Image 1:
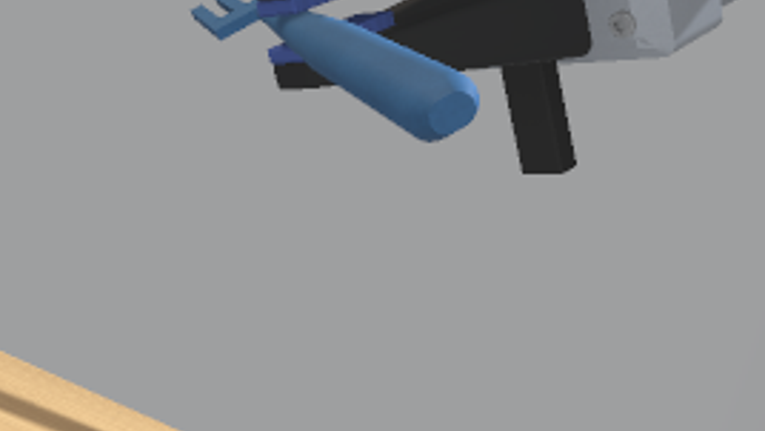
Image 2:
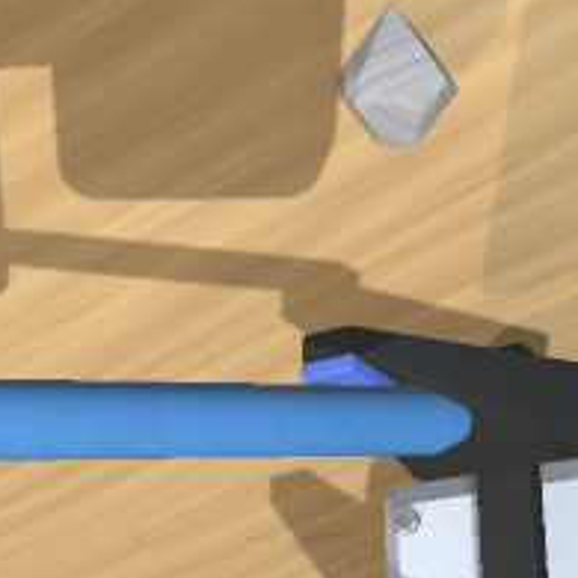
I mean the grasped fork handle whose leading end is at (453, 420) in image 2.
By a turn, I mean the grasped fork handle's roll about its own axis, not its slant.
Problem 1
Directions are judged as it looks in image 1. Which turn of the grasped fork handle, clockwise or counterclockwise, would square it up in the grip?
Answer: Clockwise

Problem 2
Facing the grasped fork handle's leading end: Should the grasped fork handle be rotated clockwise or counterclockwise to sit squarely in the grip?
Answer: Clockwise

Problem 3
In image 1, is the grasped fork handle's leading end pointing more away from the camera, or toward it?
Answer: Toward

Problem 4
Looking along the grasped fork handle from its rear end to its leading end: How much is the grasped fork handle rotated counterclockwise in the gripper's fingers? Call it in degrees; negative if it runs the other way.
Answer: -15
